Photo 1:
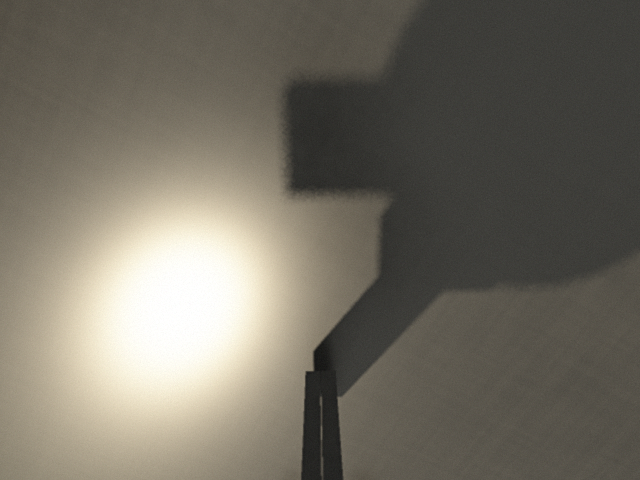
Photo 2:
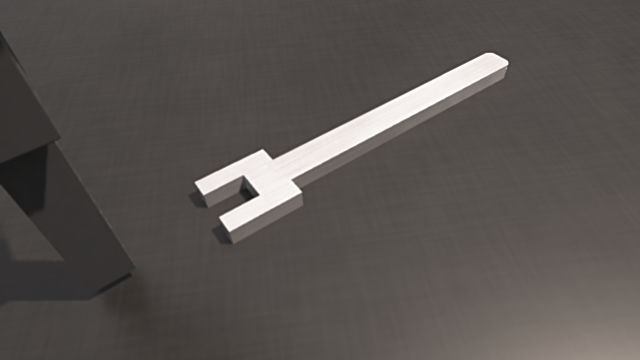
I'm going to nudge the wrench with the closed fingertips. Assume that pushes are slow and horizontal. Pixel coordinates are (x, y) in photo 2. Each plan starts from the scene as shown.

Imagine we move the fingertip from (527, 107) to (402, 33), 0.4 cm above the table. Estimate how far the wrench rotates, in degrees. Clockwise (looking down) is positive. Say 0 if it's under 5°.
-33

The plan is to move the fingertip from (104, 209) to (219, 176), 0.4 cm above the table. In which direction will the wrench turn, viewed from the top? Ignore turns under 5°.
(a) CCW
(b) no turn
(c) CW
b

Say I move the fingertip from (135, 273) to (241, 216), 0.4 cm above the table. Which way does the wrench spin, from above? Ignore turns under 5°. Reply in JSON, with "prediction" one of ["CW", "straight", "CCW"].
{"prediction": "straight"}

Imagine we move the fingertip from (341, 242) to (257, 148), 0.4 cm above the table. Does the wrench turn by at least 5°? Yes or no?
Yes

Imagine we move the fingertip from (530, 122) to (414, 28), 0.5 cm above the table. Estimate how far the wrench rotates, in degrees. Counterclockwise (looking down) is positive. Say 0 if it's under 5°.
30

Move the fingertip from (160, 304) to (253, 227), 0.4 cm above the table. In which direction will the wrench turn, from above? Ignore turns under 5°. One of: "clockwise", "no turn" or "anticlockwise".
no turn

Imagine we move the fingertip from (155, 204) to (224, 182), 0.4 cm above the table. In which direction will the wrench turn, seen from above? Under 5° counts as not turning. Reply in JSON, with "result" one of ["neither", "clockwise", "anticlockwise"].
{"result": "neither"}

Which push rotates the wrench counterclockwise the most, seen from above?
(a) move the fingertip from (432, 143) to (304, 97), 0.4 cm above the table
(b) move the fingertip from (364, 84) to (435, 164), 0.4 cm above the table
(a)
